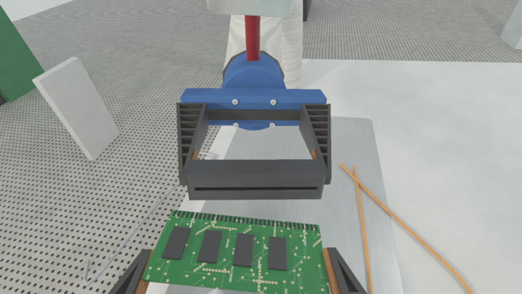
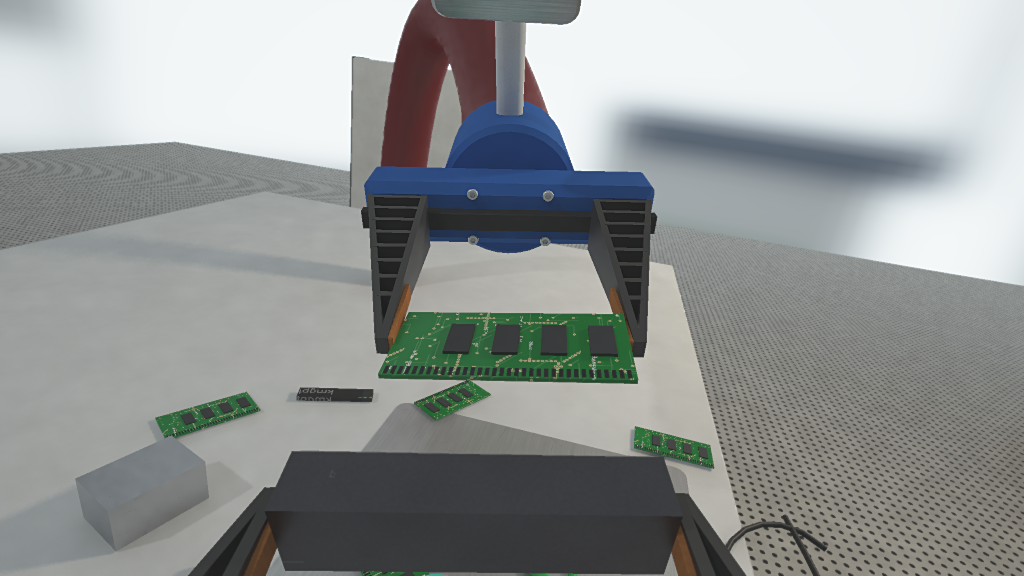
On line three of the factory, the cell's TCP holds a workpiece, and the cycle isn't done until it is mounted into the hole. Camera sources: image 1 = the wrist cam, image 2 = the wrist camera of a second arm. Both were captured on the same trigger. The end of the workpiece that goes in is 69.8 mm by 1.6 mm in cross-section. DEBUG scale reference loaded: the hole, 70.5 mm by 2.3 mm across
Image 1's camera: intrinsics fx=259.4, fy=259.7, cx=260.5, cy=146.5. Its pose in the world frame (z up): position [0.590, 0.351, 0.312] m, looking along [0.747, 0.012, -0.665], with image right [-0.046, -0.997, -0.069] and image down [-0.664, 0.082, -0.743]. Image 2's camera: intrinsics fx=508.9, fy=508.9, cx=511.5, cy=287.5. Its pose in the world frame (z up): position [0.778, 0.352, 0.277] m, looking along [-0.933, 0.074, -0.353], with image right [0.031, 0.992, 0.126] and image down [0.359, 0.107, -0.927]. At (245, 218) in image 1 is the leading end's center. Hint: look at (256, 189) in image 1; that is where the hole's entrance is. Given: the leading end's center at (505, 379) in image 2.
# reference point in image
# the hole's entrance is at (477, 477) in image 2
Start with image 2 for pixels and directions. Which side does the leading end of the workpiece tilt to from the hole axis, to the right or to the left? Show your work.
Leading end at (505, 379)
30 mm back along its center line: (513, 320)
If it were straight, that would be at (505, 316)
The difference has a component of 8.2 px to the right
At about 3.14 px/mm, that's 8.2 / 3.14 = 2.6 mm
Its rear end leans asin(2.6 / 30) = 5° that way, so its leading end points to the left
=> Left
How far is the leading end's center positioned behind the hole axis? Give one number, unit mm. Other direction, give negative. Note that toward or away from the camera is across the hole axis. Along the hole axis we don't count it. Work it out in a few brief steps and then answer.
Image 2: leading end at (505, 379), hole at (477, 477)
Image 1: leading end at (245, 218), hole at (256, 189)
Let g be the gap along the axis, d the offset away from image 2's camera, and s the offset to the right in image 2
s ≈ 5.9 mm
In image 2 it looks 24.8 mm out along the axis: 0.78 g - 0.62 d + 0.02 s = 24.8
In image 1 it looks 13.3 mm out along the axis: 0.65 g + 0.76 d - 0.02 s = 13.3
Solving: g = 27.2 mm, d = -5.6 mm
=> -5.6
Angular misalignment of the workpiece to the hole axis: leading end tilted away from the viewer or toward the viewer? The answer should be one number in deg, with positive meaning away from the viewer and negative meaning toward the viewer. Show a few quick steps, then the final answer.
Leading end at (505, 379)
30 mm back along its center line: (513, 320)
If it were straight, that would be at (505, 316)
The difference has a component of 3.9 px away from the viewer
At about 2.6 px/mm, that's 3.9 / 2.6 = 1.5 mm
Its rear end leans asin(1.5 / 30) = 3° that way, so its leading end points toward the viewer
=> -3
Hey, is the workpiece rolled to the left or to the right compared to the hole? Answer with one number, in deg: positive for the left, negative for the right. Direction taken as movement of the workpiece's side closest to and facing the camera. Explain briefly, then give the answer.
Across its leading end, its midline runs from (382, 376) to (632, 381)
Matched to the hole, that would run from (381, 369) to (631, 389)
So it's rolled about 4° to the left
=> +4
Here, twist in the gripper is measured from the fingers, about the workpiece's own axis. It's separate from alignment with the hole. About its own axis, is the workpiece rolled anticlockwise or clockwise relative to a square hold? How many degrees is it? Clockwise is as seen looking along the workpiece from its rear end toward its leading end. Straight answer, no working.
3° clockwise
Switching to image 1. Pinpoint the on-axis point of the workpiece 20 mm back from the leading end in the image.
(240, 256)
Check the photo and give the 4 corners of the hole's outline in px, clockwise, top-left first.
(196, 187), (316, 187), (316, 190), (196, 191)
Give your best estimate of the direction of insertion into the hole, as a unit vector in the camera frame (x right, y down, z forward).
[-0.03, -0.52, 0.85]
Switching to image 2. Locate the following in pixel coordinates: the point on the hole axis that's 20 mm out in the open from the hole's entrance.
(481, 413)
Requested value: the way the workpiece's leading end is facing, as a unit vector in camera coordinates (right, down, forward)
[-0.08, 0.47, -0.88]
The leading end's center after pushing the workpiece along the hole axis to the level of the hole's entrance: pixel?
(504, 461)
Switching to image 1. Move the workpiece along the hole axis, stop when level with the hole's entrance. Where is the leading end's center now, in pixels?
(246, 181)
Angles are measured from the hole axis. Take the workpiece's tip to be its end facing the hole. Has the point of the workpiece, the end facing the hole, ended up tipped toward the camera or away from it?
Toward the camera
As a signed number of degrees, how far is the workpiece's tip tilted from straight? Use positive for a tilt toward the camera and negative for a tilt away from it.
+3°
